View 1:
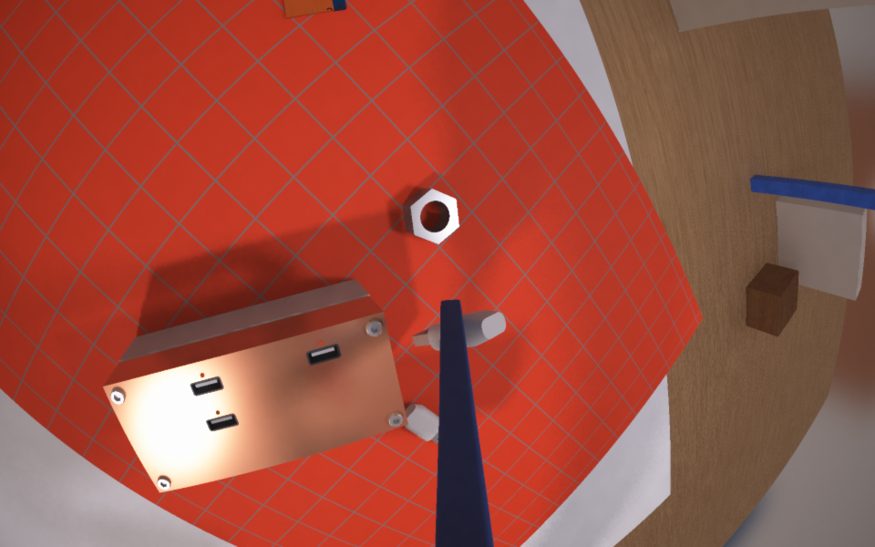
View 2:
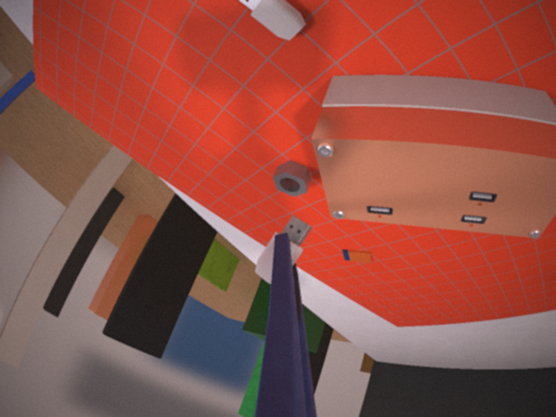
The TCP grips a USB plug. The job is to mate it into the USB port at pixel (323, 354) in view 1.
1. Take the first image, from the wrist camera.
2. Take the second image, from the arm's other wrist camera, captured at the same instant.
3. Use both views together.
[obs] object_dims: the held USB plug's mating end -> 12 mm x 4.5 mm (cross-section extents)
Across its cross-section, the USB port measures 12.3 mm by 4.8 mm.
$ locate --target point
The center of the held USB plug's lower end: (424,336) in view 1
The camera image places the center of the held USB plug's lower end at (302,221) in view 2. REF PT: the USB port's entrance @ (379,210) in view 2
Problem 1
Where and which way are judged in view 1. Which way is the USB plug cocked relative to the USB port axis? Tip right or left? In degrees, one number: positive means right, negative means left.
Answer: -21.1
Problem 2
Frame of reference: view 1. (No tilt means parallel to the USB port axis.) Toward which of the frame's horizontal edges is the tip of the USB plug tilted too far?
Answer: Toward the bottom edge
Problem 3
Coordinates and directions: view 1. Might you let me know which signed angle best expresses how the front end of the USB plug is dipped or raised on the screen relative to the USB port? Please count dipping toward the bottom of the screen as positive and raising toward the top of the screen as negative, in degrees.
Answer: +21.5°
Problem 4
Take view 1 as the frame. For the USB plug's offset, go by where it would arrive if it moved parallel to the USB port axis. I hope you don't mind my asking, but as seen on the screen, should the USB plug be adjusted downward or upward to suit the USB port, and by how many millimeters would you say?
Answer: Downward, 6.7 mm
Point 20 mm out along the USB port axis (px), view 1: (331,376)
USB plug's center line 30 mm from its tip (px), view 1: (479,327)
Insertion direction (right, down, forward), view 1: [-0.39, -0.21, 0.90]
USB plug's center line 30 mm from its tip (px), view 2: (271,267)
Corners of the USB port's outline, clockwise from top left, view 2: (368,206), (391,208), (391,214), (368,212)
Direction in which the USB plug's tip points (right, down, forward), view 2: [0.55, -0.83, 0.03]
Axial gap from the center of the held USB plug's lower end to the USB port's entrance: 11.4 mm
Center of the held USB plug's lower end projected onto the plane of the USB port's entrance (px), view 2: (307,204)
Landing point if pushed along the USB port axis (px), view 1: (414,327)
